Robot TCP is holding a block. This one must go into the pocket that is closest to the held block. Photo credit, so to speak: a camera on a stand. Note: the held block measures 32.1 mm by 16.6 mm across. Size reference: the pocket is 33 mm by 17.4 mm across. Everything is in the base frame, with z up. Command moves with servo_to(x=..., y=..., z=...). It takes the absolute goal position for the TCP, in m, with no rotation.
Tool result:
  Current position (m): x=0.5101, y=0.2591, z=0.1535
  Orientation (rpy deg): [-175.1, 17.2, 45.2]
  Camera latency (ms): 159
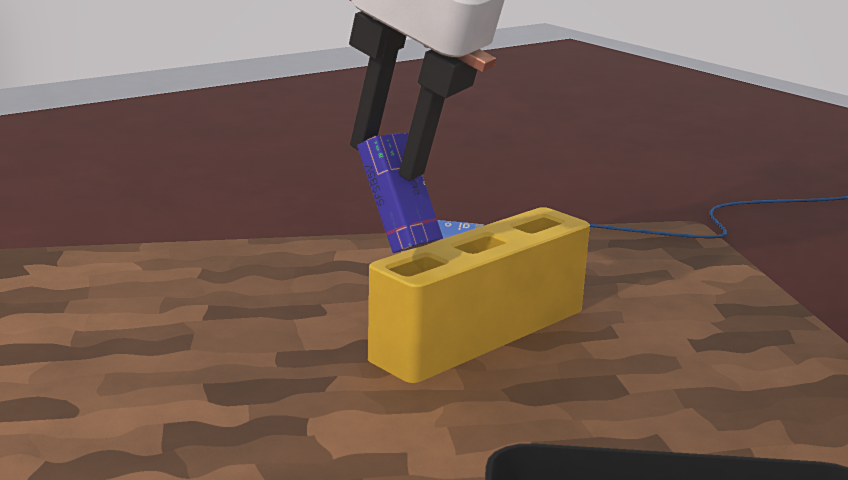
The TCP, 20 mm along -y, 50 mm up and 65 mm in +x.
servo_to(x=0.5751, y=0.2391, z=0.2035)
